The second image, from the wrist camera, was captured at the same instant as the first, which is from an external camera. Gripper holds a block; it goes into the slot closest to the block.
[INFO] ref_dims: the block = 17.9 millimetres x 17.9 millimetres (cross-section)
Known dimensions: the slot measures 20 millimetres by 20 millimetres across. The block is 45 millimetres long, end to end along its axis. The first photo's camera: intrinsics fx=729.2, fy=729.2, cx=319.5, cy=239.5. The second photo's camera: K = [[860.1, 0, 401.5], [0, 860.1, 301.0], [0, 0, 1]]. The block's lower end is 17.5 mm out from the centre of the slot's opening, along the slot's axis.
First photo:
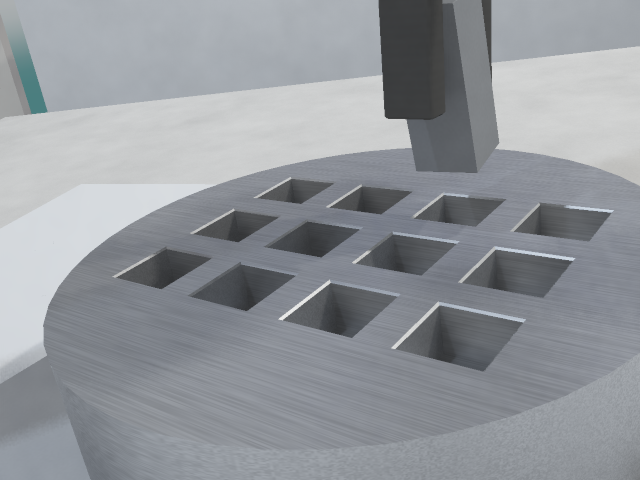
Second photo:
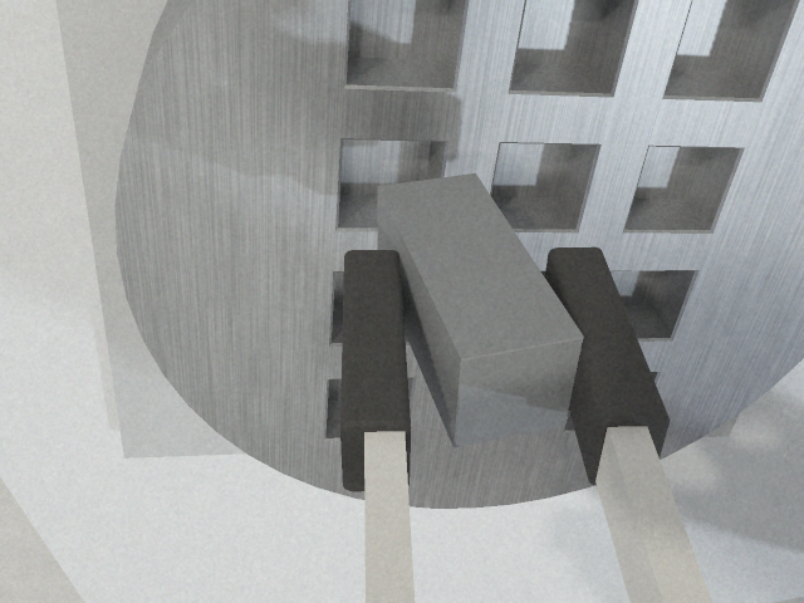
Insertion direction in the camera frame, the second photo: [-0.13, -0.61, 0.78]
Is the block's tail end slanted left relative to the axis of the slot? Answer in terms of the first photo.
Yes
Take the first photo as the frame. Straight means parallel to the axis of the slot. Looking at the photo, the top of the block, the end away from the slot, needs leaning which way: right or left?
right
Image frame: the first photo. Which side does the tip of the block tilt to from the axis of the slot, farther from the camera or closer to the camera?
Farther
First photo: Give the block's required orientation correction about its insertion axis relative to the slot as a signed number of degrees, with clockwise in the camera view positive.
5°
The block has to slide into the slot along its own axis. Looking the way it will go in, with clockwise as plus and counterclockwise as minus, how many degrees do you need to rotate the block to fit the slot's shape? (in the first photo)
+5°
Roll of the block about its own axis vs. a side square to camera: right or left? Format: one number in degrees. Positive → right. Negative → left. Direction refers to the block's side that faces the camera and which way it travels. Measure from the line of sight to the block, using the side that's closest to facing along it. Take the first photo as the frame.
-25
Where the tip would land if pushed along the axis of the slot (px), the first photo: [462, 214]
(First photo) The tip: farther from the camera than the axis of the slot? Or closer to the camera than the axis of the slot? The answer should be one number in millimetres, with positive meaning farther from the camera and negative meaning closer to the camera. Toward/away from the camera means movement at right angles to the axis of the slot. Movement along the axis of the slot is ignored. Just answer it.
-4.9
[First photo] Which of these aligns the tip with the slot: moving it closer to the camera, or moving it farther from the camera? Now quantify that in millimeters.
Farther, 4.9 mm
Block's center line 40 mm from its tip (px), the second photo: [503, 369]
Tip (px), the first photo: [458, 157]
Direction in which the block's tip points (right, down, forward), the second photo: [-0.27, -0.61, 0.74]
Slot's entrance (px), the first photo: [458, 208]
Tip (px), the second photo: [425, 221]
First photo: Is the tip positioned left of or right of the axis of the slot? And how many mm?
Right, 1.0 mm
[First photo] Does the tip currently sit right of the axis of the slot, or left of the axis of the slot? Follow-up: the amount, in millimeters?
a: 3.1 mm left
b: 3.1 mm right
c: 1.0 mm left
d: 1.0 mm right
d
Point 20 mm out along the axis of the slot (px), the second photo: [404, 243]
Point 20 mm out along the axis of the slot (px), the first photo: [453, 144]
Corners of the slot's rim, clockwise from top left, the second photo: [343, 140], [446, 143], [434, 229], [338, 229]
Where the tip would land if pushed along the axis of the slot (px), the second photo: [411, 173]
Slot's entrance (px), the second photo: [390, 187]
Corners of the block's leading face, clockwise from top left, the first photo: [440, 143], [499, 143], [477, 173], [416, 171]
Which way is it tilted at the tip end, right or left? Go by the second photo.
left
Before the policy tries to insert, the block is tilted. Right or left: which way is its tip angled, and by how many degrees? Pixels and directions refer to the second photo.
Left, 7 degrees
